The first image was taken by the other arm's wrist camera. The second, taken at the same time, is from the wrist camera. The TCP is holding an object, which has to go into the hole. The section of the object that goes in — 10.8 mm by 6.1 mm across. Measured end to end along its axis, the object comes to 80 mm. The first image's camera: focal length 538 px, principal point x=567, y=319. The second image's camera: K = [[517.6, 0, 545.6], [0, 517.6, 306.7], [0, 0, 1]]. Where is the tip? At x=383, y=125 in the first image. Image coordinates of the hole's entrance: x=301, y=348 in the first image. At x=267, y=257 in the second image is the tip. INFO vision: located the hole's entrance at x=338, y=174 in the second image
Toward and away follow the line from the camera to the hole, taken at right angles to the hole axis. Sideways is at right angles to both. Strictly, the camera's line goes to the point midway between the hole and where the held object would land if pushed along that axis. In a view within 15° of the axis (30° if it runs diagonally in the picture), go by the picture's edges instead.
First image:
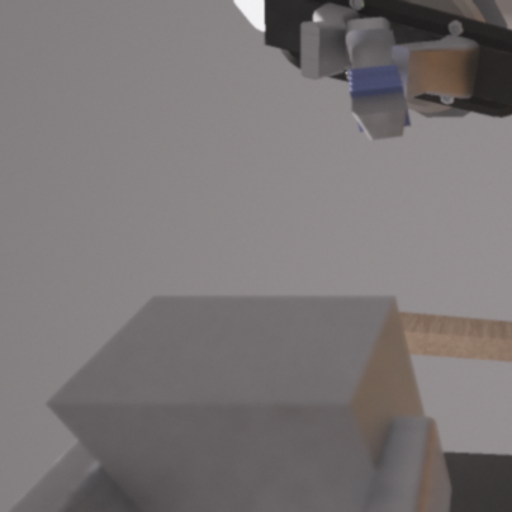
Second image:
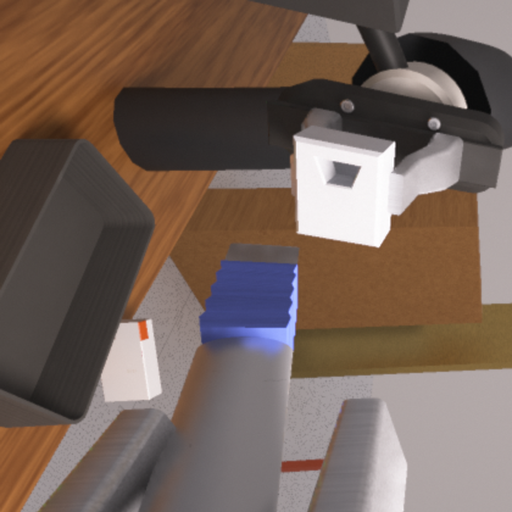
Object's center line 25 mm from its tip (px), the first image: x=378, y=89
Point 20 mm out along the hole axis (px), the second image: x=313, y=195
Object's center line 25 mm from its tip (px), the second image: x=249, y=333
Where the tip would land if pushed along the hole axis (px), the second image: x=362, y=166
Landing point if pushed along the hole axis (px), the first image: x=231, y=324
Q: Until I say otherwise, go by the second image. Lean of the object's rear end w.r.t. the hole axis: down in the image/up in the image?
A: Down
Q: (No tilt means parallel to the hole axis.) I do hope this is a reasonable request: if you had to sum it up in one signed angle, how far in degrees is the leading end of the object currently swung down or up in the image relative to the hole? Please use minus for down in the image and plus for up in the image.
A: +3°
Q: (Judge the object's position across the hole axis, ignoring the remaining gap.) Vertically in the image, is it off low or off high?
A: High
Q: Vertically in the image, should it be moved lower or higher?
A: Lower
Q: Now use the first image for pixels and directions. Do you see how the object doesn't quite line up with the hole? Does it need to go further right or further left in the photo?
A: It needs to go further right.
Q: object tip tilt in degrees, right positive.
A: 14
